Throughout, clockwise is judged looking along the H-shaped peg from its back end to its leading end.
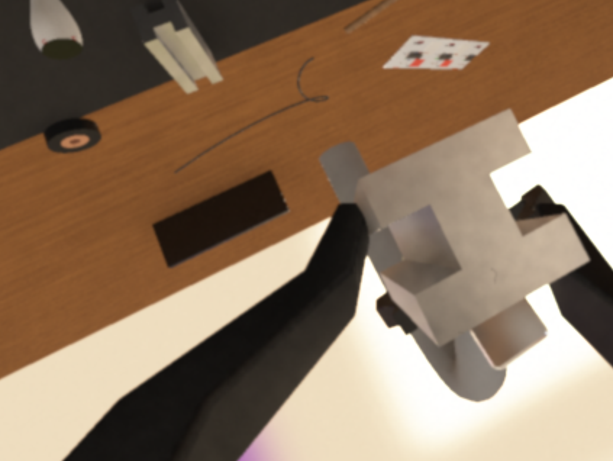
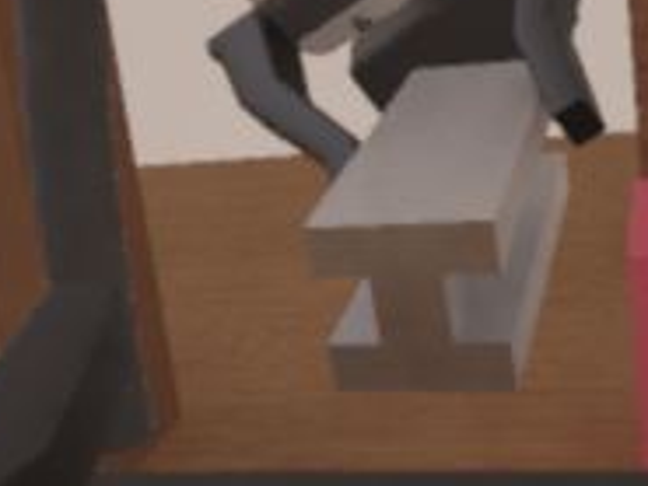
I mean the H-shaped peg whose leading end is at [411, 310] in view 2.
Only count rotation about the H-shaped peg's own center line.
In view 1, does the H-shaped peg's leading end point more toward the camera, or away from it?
Away

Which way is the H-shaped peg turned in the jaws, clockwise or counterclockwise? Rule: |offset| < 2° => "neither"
Counterclockwise
